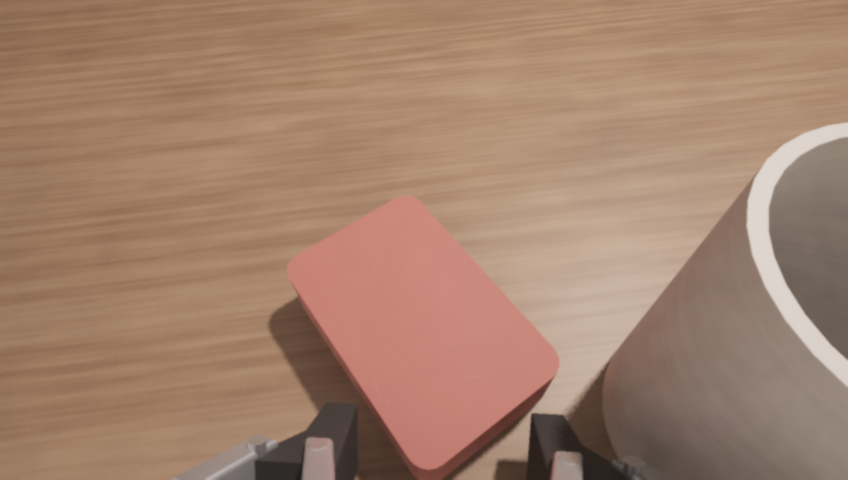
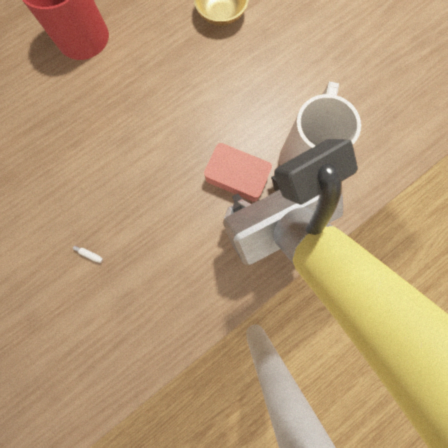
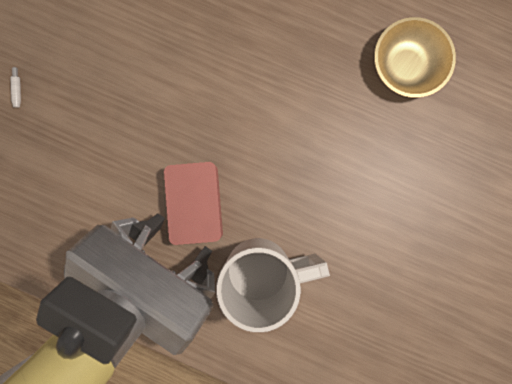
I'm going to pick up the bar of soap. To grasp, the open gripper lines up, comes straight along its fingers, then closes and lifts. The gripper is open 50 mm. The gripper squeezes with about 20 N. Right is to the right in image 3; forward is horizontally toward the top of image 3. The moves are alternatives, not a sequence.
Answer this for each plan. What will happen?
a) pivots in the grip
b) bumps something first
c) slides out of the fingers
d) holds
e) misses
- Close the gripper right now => c
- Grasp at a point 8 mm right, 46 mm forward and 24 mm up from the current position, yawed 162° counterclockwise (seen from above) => e
